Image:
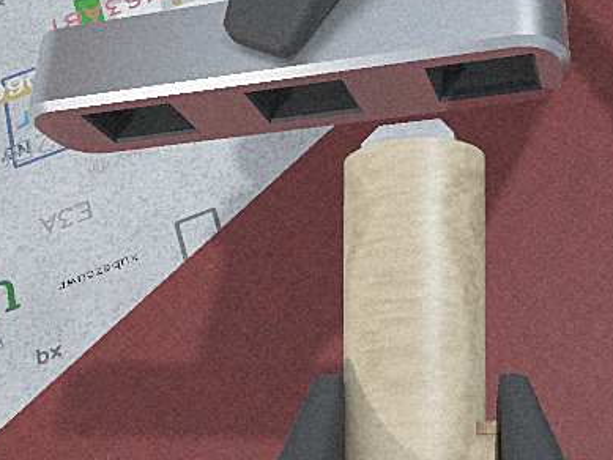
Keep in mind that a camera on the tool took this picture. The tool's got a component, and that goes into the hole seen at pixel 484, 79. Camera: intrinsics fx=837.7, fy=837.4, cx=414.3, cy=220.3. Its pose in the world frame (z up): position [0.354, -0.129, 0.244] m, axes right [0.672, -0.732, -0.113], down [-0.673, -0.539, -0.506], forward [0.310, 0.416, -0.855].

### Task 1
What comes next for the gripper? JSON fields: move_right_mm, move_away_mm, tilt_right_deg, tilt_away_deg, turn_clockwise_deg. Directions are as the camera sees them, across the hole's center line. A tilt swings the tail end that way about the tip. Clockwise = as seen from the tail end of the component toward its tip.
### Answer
{"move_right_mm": 11.2, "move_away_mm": 1.6, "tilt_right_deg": 0, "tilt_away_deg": 0, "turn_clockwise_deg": 0}

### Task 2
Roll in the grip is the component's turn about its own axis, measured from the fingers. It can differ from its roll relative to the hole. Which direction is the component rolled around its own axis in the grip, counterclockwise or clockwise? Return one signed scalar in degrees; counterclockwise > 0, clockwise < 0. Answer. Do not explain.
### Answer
12.6

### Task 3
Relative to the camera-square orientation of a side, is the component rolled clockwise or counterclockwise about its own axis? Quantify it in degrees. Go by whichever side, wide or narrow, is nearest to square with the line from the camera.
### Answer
Counterclockwise, 14.2 degrees

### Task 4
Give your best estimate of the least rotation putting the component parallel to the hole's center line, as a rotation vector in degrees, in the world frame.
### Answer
[0, 0, 0]

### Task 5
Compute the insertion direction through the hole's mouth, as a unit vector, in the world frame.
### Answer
[0.74, 0.66, 0.15]
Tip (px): [413, 130]
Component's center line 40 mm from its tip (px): [414, 392]
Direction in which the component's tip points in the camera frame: [0.00, -0.93, 0.37]
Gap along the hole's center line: 10 mm
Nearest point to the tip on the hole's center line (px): [486, 133]
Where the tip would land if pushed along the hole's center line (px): [413, 75]
